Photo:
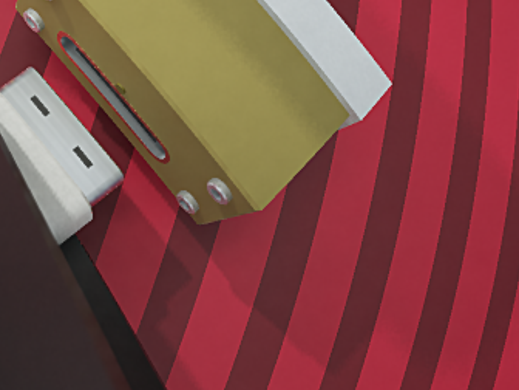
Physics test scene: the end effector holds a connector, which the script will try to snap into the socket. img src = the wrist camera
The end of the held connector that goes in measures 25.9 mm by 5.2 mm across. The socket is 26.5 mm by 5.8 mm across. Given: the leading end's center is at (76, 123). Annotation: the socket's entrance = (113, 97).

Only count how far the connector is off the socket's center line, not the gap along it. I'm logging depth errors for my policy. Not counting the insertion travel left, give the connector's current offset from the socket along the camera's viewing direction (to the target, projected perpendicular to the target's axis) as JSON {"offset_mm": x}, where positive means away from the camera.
{"offset_mm": 5.5}

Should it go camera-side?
Yes.

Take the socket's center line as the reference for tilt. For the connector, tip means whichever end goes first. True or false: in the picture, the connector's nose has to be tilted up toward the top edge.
True

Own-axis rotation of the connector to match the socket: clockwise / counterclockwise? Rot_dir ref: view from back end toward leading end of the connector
clockwise

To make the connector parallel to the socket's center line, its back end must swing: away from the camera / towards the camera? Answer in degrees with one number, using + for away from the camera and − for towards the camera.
1.4
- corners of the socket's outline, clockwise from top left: (64, 32), (169, 154), (158, 160), (59, 43)
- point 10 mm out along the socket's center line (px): (69, 134)
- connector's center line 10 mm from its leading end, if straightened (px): (32, 159)
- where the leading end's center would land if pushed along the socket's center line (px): (102, 101)
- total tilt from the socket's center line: 2.6 degrees
